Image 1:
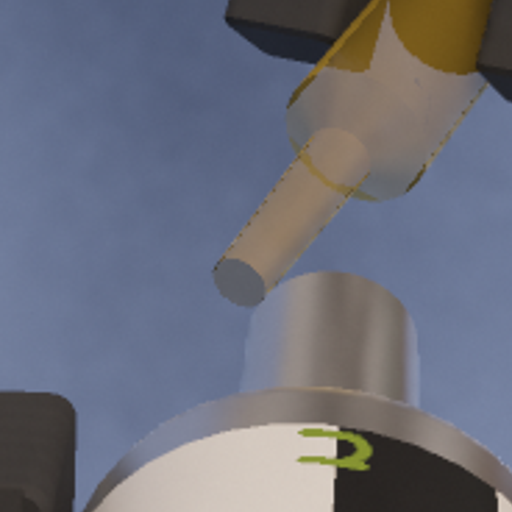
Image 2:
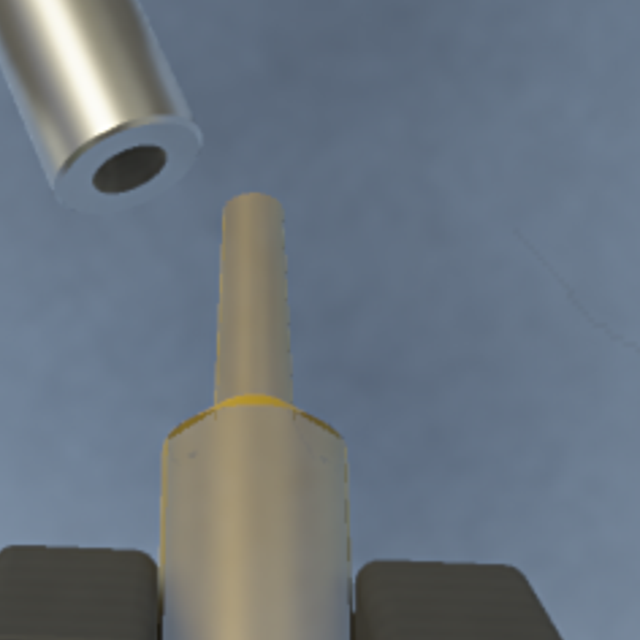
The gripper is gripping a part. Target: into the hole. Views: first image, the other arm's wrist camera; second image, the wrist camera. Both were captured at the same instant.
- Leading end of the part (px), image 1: (239, 283)
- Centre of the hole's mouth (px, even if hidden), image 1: (332, 341)
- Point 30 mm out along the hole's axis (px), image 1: (345, 143)
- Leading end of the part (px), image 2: (253, 211)
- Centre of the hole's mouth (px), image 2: (129, 169)
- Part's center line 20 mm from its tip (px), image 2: (254, 452)
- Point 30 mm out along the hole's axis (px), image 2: (291, 533)
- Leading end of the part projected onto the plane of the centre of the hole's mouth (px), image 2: (218, 138)
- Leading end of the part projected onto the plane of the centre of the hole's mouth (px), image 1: (231, 331)
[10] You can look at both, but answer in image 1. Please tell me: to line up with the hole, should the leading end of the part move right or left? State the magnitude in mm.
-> Right, 6.8 mm
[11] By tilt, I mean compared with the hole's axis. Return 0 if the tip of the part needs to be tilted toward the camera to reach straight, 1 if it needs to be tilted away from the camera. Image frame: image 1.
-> 0
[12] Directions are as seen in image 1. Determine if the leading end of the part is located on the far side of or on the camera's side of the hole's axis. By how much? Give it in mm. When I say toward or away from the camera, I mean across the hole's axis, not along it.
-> Far side, 0.2 mm
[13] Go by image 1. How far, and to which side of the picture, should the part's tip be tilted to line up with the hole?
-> 21° to the right
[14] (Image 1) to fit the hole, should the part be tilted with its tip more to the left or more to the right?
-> right
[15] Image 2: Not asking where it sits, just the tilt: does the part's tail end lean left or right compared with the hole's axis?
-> Left
